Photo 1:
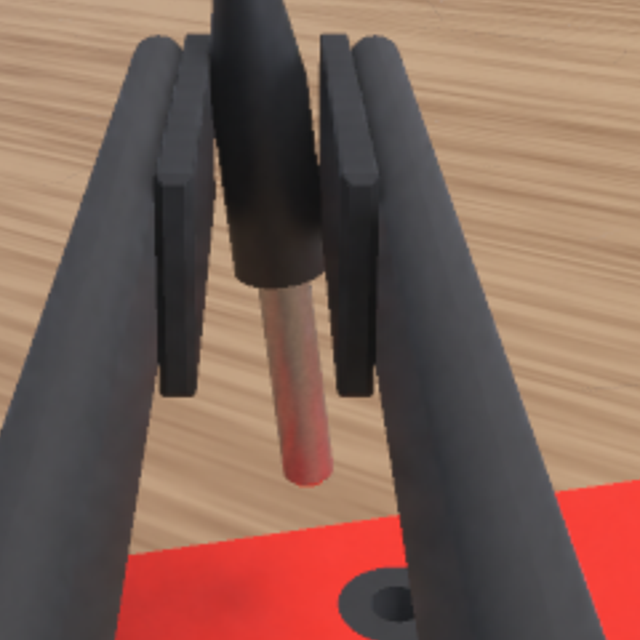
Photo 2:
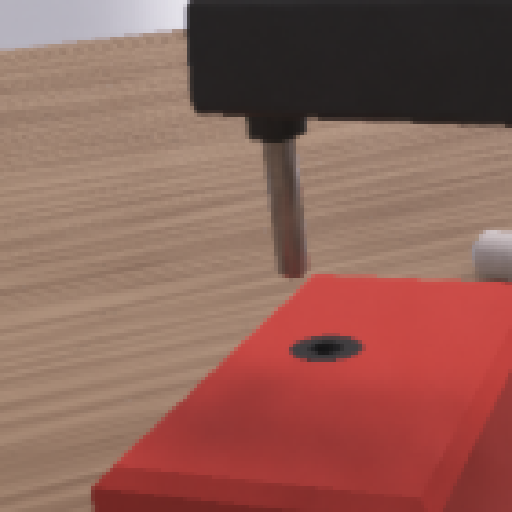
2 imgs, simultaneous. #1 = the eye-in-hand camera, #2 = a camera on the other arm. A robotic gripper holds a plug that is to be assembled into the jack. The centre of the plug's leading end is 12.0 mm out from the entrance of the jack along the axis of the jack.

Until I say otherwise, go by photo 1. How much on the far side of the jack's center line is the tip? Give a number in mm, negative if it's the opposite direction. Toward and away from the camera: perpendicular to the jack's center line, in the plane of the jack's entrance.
-0.4
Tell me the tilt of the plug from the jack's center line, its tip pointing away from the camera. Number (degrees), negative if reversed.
0.5
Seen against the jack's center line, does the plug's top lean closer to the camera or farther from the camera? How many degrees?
Closer, 0.5°
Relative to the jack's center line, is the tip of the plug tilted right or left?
Right
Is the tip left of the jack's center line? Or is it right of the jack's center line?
Left
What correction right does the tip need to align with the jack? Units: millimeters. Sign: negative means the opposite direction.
6.8
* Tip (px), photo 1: [309, 476]
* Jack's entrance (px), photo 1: [397, 604]
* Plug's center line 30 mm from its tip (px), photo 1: [262, 115]
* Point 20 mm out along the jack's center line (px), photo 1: [396, 382]
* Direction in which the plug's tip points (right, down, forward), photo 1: [0.12, 0.95, 0.29]
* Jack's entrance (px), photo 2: [326, 348]
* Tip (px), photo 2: [293, 274]
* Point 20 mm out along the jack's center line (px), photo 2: [317, 197]
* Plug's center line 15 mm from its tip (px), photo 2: [280, 157]
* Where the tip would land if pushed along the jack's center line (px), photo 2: [299, 366]
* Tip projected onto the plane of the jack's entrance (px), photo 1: [312, 607]
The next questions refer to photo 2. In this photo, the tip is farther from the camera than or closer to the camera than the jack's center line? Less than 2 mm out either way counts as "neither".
Closer
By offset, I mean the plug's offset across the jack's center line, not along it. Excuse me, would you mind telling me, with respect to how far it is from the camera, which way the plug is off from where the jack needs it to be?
Too near the camera
